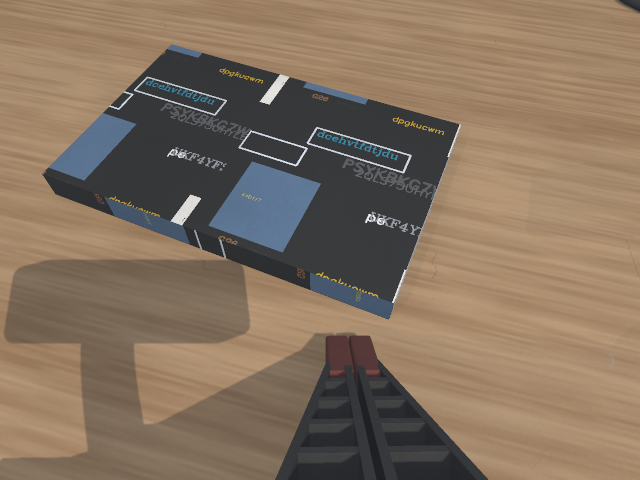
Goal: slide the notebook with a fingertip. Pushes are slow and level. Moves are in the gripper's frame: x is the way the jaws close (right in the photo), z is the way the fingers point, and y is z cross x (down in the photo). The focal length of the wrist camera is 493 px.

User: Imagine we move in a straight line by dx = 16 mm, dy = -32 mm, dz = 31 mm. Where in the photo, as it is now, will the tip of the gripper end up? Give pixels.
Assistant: (386, 233)

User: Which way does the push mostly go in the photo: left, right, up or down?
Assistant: up

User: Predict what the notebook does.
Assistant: It slides, and turns counterclockwise by about 20° (seen from above).

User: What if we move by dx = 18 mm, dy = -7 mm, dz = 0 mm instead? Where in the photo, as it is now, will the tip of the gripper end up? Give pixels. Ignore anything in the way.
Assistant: (408, 334)

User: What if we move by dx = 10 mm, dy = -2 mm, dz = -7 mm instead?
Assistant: (385, 359)

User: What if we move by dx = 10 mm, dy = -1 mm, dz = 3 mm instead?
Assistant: (379, 350)

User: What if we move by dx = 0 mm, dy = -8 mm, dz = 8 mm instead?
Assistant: (346, 323)

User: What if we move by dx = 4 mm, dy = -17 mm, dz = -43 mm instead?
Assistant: (383, 361)
